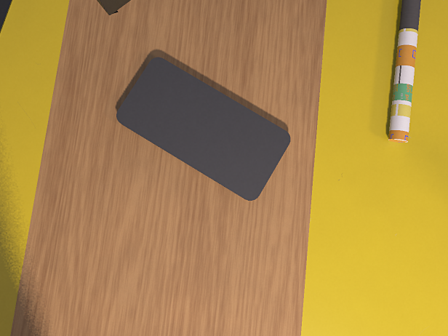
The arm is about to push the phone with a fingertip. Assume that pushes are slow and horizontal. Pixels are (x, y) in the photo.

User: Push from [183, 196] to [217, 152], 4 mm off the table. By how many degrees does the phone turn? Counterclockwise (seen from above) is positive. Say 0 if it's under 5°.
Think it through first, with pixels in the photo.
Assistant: In the photo, it goes mostly up.
The center of mass is at [203, 127].
The push's line passes right of the center of mass.
Pushing up, right of the center of mass, turns it counterclockwise.
Answer: 20
